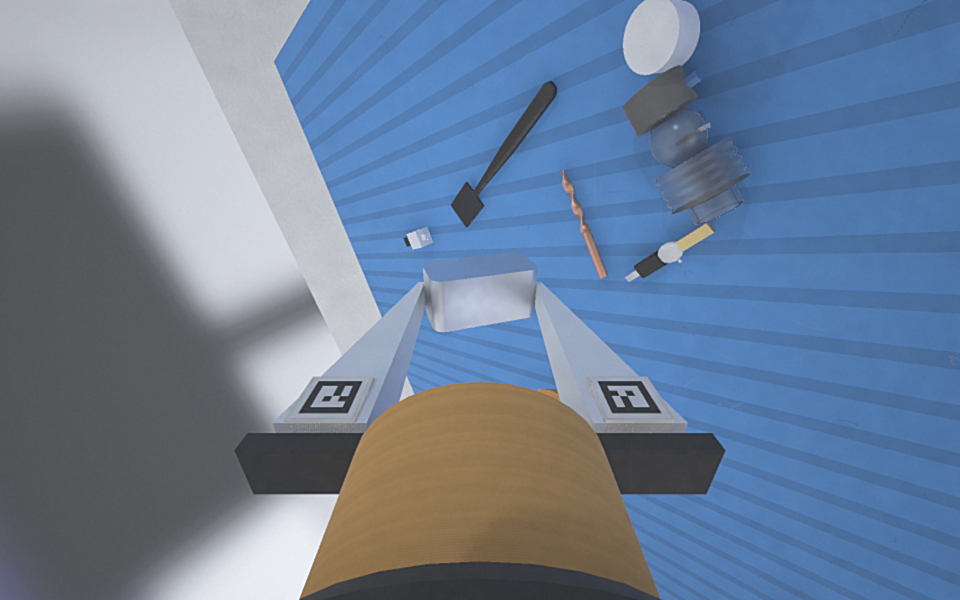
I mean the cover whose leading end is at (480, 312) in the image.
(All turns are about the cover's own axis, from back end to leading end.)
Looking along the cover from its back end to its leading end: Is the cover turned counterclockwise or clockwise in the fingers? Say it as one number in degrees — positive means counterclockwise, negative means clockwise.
+19

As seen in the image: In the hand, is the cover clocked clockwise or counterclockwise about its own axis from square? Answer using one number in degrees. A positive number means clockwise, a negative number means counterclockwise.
-19

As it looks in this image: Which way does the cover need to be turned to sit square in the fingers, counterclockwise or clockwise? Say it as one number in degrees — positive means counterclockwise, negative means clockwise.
-19

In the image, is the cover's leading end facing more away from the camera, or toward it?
away
